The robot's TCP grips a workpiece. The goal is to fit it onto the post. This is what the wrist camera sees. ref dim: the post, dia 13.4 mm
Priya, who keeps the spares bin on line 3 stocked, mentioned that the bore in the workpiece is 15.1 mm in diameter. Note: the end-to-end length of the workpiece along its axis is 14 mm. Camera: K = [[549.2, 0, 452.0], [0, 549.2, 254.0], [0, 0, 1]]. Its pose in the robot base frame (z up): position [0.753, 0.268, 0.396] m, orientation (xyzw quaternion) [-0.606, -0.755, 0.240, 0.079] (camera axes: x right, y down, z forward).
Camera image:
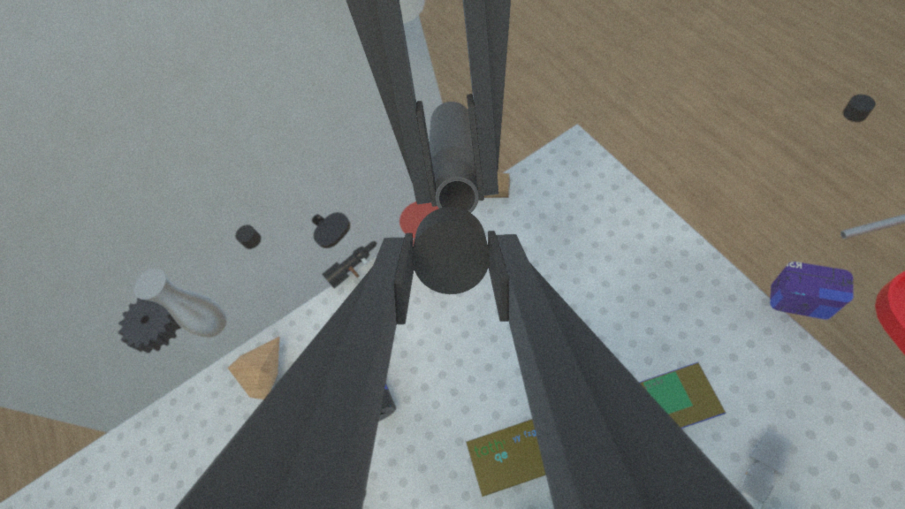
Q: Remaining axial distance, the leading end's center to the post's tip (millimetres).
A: 30.7 mm

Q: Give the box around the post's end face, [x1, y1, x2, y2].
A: [435, 177, 478, 218]

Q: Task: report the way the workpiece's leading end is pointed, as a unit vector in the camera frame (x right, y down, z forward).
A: [-0.01, -0.32, 0.95]

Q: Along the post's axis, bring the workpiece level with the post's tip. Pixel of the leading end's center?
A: (448, 197)

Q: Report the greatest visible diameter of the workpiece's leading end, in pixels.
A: 71 px

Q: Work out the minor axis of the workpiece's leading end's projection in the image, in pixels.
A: 67 px

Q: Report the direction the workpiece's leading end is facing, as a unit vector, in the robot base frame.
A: [-0.67, -0.31, -0.68]

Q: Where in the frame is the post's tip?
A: (457, 198)

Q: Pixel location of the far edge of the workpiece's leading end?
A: (452, 273)

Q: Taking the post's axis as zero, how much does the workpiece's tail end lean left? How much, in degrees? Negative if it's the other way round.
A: 0

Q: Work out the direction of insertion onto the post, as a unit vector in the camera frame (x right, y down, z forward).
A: [-0.02, -0.45, 0.89]

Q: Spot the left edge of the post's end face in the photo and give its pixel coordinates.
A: (435, 199)

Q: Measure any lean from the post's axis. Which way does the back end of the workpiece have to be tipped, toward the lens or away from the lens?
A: Away from the lens

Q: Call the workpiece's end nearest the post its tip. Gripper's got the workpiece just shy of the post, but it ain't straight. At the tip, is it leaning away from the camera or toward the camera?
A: Away

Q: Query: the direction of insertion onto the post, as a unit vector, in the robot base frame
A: [-0.76, -0.33, -0.57]

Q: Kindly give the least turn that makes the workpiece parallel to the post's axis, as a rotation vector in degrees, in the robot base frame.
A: [-2, 7, -1]

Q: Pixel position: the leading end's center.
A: (450, 240)

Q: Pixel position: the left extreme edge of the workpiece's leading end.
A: (415, 242)

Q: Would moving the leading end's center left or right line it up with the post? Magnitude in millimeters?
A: right, 2.6 mm

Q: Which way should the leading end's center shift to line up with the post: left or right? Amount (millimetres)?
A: right, 2.6 mm
